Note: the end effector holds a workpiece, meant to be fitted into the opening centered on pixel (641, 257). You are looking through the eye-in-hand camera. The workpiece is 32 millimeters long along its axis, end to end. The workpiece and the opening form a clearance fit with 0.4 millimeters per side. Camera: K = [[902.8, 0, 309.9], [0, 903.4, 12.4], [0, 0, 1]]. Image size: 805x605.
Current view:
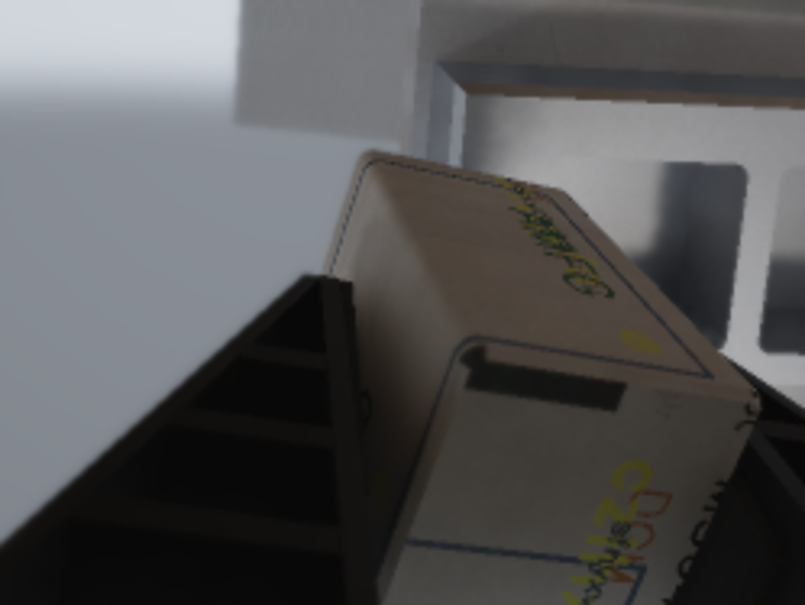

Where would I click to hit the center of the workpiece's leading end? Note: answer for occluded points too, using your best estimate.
(432, 269)
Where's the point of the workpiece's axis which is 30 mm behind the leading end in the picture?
(557, 499)
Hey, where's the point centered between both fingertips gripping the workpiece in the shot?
(481, 365)
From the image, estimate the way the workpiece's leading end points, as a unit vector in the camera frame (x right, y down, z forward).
[-0.16, -0.26, 0.95]
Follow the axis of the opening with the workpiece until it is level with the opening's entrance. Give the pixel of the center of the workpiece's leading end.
(410, 220)
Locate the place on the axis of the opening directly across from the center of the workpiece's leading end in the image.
(694, 309)
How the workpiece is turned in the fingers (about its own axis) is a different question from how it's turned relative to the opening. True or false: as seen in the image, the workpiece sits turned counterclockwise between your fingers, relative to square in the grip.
False
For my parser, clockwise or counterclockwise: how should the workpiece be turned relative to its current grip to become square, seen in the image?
counterclockwise
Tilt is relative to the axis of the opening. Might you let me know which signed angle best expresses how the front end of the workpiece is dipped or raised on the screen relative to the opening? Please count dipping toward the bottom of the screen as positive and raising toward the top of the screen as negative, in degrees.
-7.0°
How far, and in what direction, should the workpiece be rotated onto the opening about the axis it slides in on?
12.4 degrees counterclockwise
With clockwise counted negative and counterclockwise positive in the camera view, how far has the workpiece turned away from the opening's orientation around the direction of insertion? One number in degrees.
-12.4°
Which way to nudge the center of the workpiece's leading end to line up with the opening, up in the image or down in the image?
down
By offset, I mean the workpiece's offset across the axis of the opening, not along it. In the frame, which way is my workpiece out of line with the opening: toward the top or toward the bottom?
top
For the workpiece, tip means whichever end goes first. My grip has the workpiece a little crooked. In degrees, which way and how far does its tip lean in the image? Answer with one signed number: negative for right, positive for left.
6.0°
